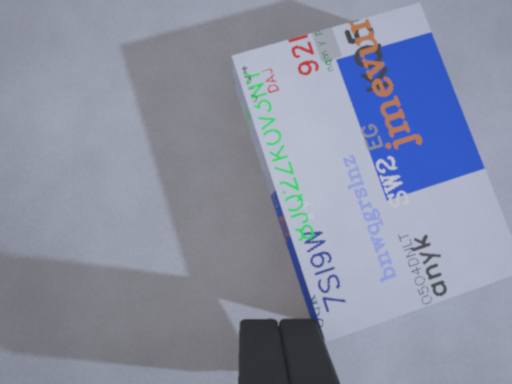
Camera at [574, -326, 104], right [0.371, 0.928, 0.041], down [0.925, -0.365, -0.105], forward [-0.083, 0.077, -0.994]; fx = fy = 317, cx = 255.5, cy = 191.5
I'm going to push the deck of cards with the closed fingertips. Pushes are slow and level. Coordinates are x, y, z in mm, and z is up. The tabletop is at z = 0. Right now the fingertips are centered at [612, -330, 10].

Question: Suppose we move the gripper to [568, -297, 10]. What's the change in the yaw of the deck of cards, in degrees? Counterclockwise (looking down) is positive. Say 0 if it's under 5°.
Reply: 0

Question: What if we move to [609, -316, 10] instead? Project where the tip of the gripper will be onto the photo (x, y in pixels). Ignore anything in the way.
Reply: [317, 325]

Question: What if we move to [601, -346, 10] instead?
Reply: [211, 343]
